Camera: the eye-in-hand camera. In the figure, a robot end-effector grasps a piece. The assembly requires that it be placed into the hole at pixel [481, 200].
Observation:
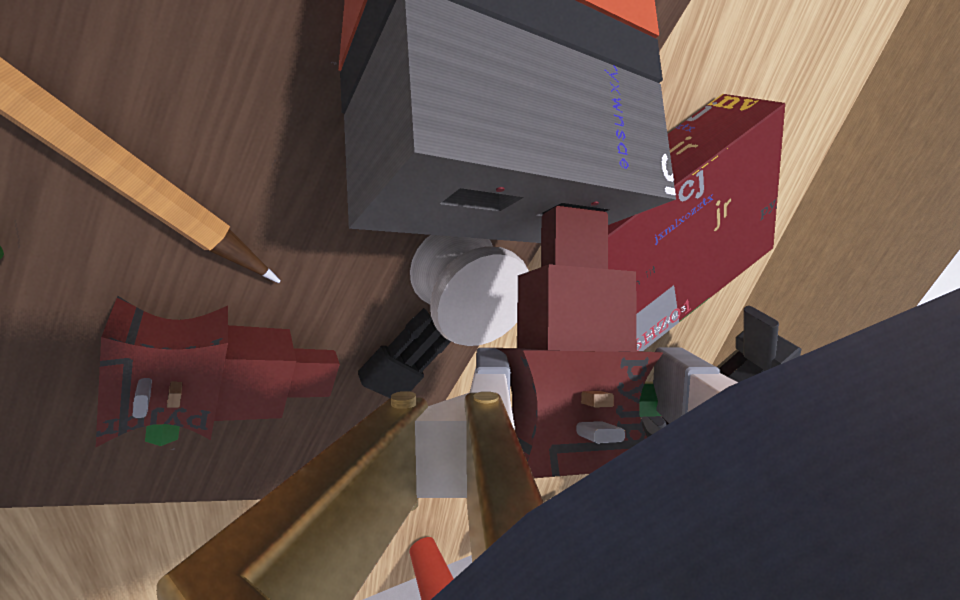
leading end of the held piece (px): (574, 213)
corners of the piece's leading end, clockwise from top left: (542, 214), (556, 205), (606, 212), (589, 219)
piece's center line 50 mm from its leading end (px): (573, 395)
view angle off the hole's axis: 71 degrees
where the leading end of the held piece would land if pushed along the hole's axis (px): (573, 209)
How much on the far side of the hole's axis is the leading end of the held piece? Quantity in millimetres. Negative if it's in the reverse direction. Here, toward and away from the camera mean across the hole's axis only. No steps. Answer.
16.5
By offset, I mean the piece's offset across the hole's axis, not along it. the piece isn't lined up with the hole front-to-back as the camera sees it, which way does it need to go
forward, toward the camera
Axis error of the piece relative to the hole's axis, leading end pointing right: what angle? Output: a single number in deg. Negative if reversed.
6
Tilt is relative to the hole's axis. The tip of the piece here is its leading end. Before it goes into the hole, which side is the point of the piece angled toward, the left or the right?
It's angled toward the right.
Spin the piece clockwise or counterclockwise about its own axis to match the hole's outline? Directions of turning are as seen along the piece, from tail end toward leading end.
clockwise
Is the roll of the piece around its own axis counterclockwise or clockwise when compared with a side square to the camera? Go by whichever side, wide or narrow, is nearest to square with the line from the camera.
clockwise
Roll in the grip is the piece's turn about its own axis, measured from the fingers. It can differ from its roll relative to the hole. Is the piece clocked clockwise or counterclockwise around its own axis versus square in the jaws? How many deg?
clockwise, 17 degrees
